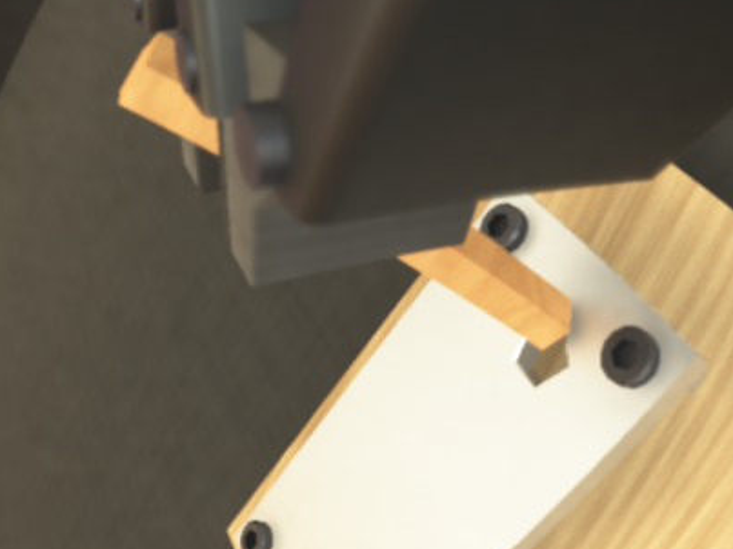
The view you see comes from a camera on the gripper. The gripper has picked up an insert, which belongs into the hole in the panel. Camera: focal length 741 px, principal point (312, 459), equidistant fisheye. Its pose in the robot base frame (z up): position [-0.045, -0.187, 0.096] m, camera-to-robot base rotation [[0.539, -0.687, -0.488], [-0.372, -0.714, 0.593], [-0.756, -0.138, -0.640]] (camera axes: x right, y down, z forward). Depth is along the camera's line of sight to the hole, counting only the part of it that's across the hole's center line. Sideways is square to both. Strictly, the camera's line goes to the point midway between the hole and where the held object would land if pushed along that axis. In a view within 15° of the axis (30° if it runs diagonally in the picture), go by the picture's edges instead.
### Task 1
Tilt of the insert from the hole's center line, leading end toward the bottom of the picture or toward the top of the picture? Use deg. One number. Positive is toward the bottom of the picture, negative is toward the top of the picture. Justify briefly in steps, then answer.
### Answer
Leading end at (550, 321)
50 mm back along its center line: (175, 88)
If it were straight, that would be at (180, 148)
The difference has a component of 61.4 px toward the top of the picture
At about 12.3 px/mm, that's 61.4 / 12.3 = 5.0 mm
Its back end leans asin(5.0 / 50) = 6° that way, so its leading end points toward the bottom of the picture
Answer: 6
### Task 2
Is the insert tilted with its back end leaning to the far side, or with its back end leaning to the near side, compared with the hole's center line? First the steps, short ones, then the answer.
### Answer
If it were straight, the insert would be seen about 36° from end-on
It's seen about 47° from end-on
Its back end leans 47 - 36 = 11° to the far side, so its leading end points to the near side
Answer: Far side
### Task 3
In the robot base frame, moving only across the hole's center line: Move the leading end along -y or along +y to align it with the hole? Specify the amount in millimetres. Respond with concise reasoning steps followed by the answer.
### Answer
Move toward the bottom of the picture ≈ 3.8 mm, along [-0.95, -0.31, 0.00]
Move to the far side ≈ -0.2 mm, along [-0.31, 0.95, 0.00]
y: 3.8 × -0.31 + -0.2 × 0.95 = -1.4 mm
Answer: -y, 1.4 mm
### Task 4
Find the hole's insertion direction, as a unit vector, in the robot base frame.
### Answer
[0.00, 0.00, -1.00]
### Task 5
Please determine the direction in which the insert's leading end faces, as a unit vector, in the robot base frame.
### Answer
[-0.04, -0.20, -0.98]
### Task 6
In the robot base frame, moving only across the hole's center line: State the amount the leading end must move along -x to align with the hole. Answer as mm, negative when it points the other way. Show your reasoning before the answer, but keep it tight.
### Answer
Move toward the bottom of the picture ≈ 3.8 mm, along [-0.95, -0.31, 0.00]
Move to the far side ≈ -0.2 mm, along [-0.31, 0.95, 0.00]
x: 3.8 × -0.95 + -0.2 × -0.31 = -3.5 mm
Answer: 3.5
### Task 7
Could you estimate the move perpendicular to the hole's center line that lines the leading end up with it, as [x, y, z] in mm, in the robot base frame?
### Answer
[-3.6, -1.4, 0.0]
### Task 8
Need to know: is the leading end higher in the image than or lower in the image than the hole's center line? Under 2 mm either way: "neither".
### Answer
Higher
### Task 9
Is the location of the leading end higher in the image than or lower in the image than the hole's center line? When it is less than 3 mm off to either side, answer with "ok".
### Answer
Higher
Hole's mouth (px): (541, 352)
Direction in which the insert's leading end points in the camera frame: [0.79, 0.30, 0.53]
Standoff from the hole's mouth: 0.9 mm
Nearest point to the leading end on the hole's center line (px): (537, 351)
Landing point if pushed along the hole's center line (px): (554, 323)
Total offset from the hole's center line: 3.8 mm
